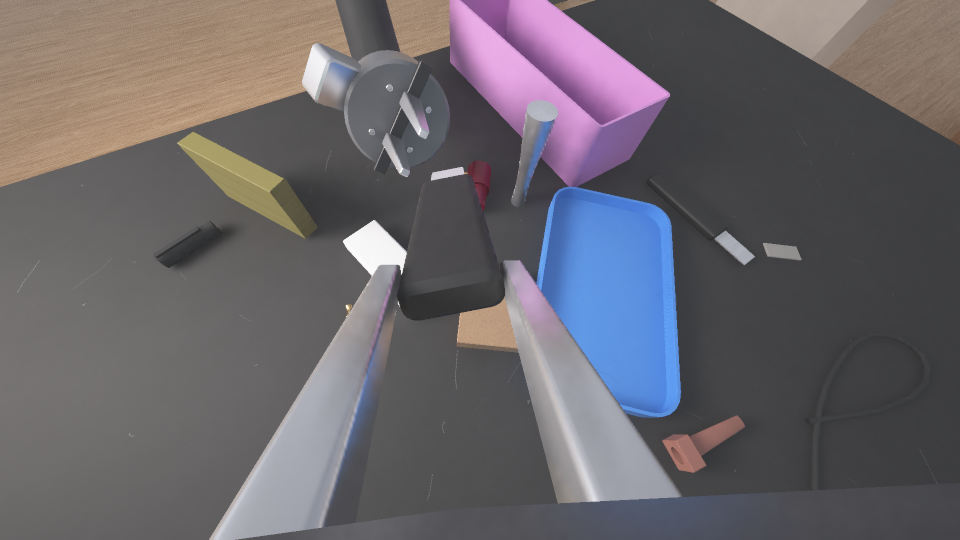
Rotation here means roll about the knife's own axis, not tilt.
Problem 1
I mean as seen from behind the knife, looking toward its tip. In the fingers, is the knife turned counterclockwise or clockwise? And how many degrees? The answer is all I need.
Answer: counterclockwise, 10°
